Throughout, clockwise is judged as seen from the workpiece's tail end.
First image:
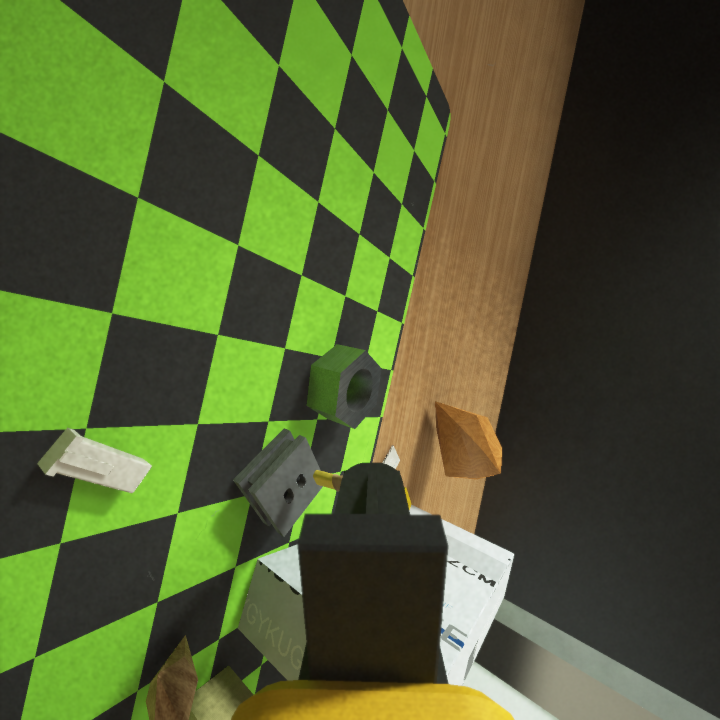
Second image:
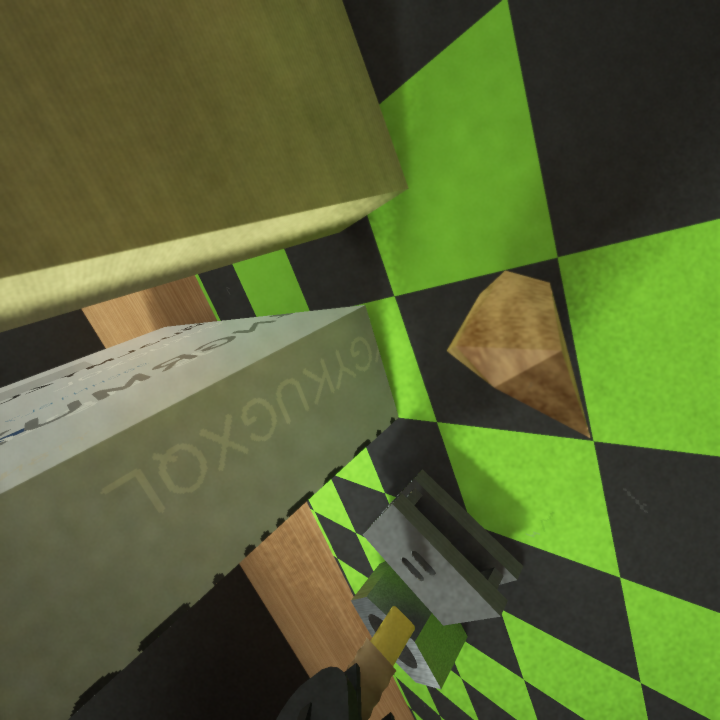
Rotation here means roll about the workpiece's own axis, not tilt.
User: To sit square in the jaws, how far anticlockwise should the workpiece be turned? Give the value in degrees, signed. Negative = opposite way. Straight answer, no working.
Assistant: -21
